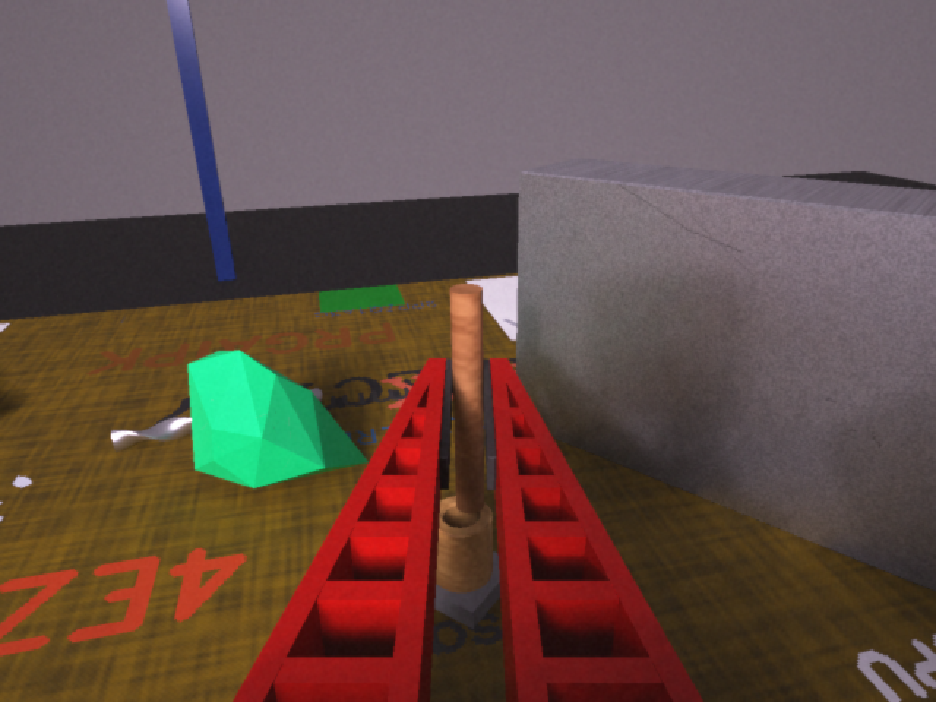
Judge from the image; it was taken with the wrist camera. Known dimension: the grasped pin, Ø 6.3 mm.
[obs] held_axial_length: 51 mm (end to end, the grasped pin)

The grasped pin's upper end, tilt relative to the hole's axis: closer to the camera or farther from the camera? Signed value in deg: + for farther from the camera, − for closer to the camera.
0
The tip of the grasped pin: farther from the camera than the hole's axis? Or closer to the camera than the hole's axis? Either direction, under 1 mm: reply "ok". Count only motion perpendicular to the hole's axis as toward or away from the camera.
farther
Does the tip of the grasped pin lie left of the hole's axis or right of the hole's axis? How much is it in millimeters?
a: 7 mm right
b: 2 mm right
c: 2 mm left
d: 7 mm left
b
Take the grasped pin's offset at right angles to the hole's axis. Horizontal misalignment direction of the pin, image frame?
right
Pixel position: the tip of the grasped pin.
[470, 504]
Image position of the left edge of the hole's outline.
[443, 514]
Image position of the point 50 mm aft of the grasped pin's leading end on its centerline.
[466, 294]
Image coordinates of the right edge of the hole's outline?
[477, 513]
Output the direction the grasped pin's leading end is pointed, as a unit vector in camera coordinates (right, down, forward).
[0.02, 0.91, 0.41]
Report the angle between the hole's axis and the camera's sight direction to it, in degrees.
51 degrees
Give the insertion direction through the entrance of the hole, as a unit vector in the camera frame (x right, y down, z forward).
[0.02, 0.91, 0.41]
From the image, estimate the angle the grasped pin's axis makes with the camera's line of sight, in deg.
52 degrees
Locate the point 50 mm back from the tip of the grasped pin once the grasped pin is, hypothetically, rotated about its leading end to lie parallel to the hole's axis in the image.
[466, 294]
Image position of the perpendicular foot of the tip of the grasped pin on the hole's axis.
[460, 509]
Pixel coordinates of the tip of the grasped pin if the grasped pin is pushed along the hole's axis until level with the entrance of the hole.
[470, 510]
